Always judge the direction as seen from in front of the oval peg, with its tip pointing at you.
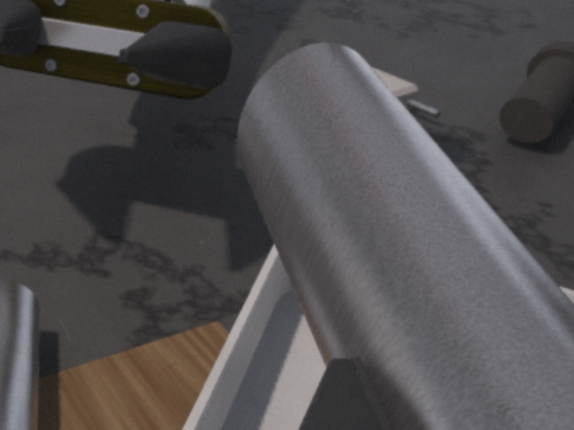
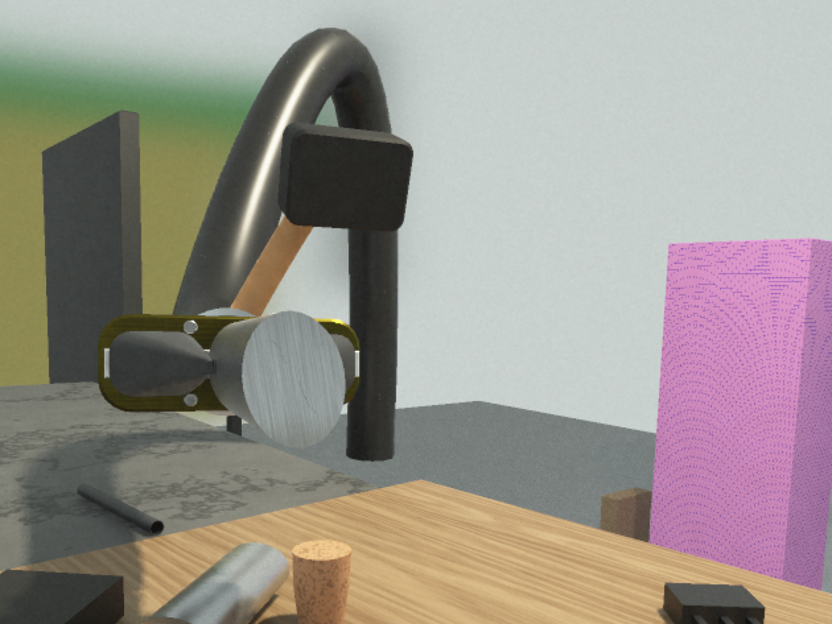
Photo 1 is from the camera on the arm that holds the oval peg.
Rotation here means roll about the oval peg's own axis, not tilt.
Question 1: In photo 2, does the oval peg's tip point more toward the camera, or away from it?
Toward

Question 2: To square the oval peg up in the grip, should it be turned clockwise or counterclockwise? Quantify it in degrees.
9.5 deg clockwise
